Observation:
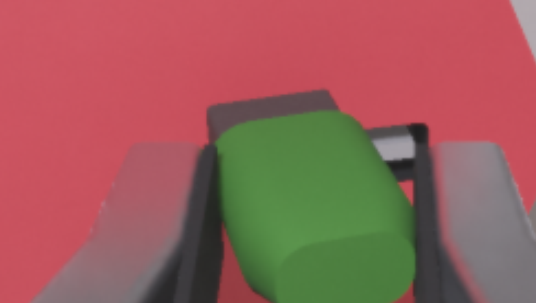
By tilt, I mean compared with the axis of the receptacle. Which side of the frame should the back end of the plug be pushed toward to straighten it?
Left
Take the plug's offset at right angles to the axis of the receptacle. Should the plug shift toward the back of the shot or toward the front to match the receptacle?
Toward the back
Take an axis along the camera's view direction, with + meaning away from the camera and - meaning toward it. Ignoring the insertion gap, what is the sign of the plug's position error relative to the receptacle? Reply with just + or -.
-
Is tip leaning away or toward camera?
toward
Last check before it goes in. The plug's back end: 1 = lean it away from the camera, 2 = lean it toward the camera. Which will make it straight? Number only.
2
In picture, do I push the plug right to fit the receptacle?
Yes
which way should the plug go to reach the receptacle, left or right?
right
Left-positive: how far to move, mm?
-11 mm
